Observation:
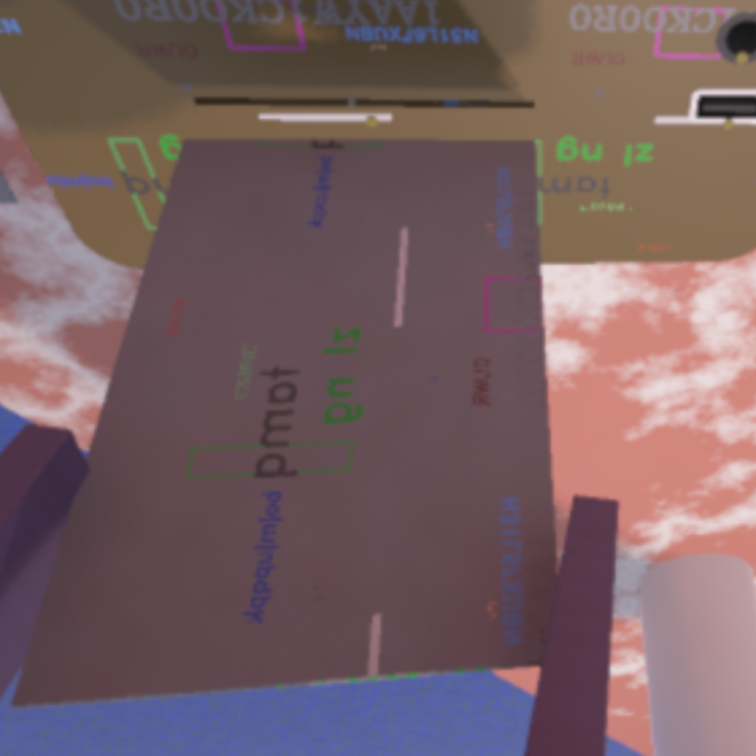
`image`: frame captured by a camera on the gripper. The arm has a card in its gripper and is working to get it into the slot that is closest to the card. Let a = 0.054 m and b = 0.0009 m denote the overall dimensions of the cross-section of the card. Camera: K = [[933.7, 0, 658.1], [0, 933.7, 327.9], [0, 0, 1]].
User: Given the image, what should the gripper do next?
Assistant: It's lined up and straight, so push it straight in.
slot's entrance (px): (369, 103)
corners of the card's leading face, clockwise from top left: (193, 137), (526, 139), (526, 143), (194, 142)
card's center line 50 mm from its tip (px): (333, 397)
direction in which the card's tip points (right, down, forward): [-0.12, -0.78, 0.62]
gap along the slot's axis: 9.6 mm
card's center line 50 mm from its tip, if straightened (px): (333, 397)
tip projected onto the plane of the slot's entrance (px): (369, 103)
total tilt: 0°
